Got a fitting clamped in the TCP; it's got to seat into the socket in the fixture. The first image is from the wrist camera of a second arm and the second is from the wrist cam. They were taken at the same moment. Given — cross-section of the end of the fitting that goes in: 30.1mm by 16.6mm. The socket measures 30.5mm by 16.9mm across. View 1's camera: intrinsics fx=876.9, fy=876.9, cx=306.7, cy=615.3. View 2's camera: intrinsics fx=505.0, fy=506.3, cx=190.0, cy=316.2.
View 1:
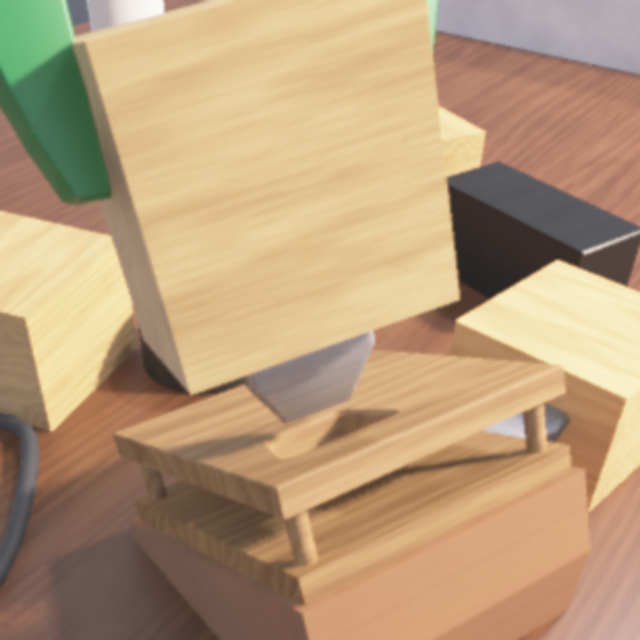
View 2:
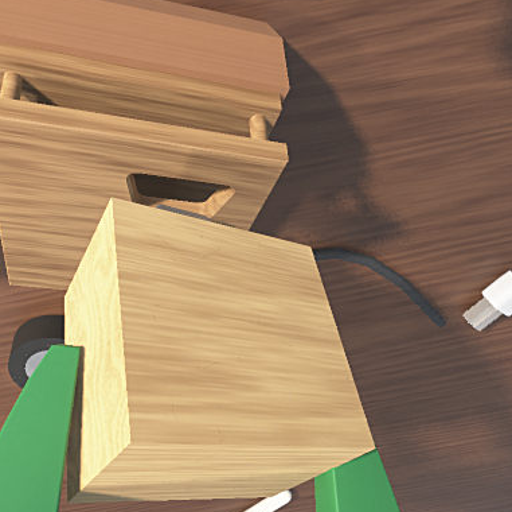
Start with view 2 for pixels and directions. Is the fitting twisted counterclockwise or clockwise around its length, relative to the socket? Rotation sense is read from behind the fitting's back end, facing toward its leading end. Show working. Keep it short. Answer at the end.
Across its leading end, its midline runs from (152, 214) to (201, 225)
Matched to the socket, that would run from (150, 218) to (203, 221)
So it's rolled about 14° clockwise
Final answer: Clockwise
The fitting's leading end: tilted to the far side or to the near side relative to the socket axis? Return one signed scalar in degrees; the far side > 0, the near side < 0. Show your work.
If it were straight, the fitting would be seen about 54° from end-on
It's seen about 48° from end-on
Its back end leans 54 - 48 = 6° to the near side, so its leading end points to the far side
Final answer: 6
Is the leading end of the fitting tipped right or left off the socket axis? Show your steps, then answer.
Leading end at (177, 220)
50 mm back along its center line: (201, 367)
If it were straight, that would be at (179, 377)
The difference has a component of 21.7 px right
At about 3.9 px/mm, that's 21.7 / 3.9 = 5.6 mm
Its back end leans asin(5.6 / 50) = 6° that way, so its leading end points left
Final answer: Left
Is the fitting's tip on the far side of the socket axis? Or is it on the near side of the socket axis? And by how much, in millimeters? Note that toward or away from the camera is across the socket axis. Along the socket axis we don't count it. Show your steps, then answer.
View 2: leading end at (177, 220), socket at (177, 199)
View 1: leading end at (310, 405), socket at (324, 429)
Let g be the gap along the axis, d the offset away from view 2's camera, and s the offset to the right in view 2
s ≈ 0.0 mm
In view 2 it looks 6.0 mm out along the axis: 0.78 g + 0.62 d = 6.0
In view 1 it looks -1.8 mm across the axis (right is positive): -0.69 d - 0.72 s = -1.8
Solving: g = 5.6 mm, d = 2.6 mm
Final answer: 2.6 mm to the far side
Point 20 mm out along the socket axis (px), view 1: (305, 341)
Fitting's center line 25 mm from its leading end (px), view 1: (286, 296)
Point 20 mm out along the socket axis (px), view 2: (177, 256)
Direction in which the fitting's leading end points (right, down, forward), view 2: [-0.13, -0.84, 0.52]
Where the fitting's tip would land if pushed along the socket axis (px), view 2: (177, 205)
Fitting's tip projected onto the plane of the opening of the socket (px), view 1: (315, 428)
